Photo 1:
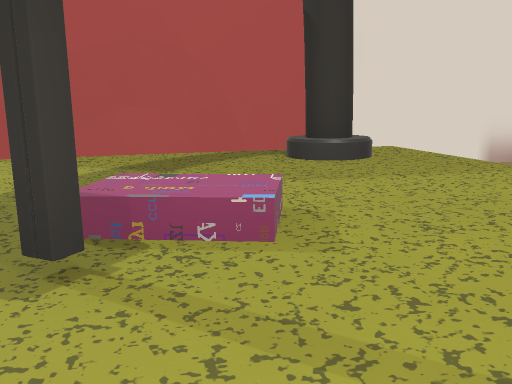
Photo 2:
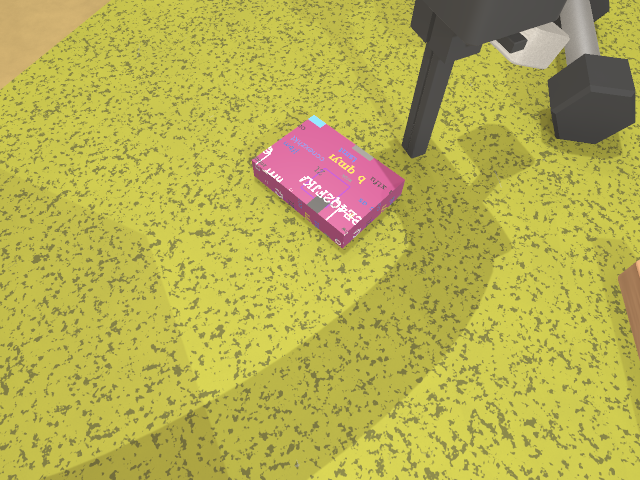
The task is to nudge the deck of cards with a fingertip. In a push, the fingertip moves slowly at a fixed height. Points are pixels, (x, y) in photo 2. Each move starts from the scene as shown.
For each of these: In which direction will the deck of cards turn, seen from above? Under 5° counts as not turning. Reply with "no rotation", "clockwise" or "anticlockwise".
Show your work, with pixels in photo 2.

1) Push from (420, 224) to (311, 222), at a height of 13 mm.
Center of mass: (327, 177)
Looking along the push, its line passes 41 mm left of the center of mass.
Pushing on the left turns it clockwise.
Answer: clockwise

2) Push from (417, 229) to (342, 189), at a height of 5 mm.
Center of mass: (327, 177)
The line of the push goes through the center of mass.
That leaves almost no lever to turn it.
Answer: no rotation

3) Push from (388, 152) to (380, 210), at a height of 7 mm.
Center of mass: (327, 177)
Looking along the push, its line passes 41 mm left of the center of mass.
Pushing on the left turns it clockwise.
Answer: clockwise

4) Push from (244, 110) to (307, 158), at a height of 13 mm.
Center of mass: (327, 177)
Looking along the push, its line passes 1 mm left of the center of mass.
That leaves almost no lever to turn it.
Answer: no rotation
